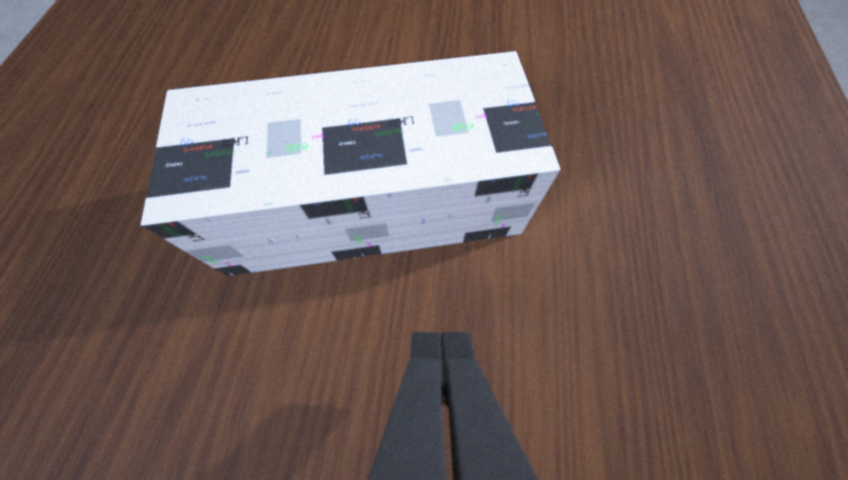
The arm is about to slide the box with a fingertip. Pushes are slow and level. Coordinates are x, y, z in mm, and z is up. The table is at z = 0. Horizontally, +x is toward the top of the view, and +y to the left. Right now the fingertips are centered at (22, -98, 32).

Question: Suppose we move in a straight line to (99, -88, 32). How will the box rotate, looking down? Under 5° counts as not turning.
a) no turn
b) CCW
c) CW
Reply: b
